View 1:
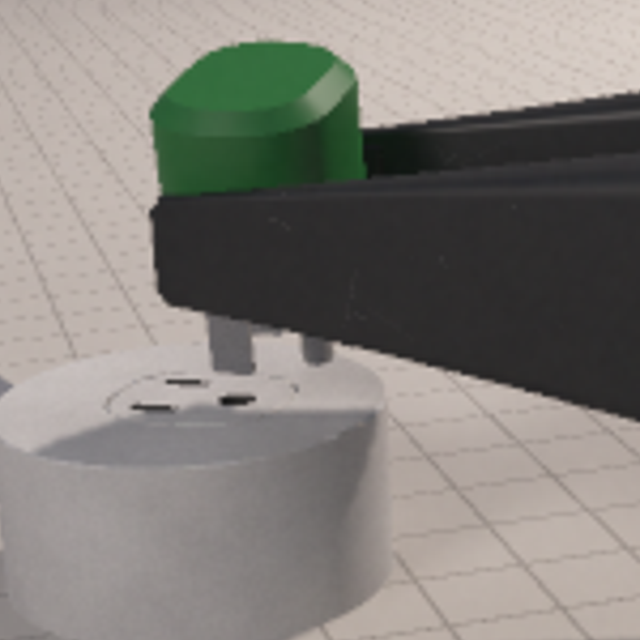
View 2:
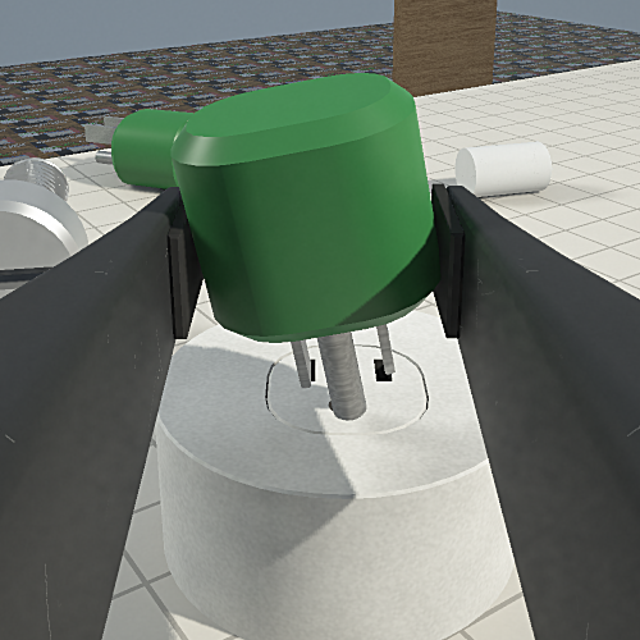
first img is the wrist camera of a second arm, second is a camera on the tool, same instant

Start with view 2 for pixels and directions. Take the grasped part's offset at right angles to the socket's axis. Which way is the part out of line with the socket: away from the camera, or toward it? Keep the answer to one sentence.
It is out of line toward the camera.

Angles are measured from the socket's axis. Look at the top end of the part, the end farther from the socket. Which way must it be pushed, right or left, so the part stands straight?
Right

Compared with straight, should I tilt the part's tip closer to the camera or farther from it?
Closer to the camera.

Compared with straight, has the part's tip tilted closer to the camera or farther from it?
Farther from the camera.
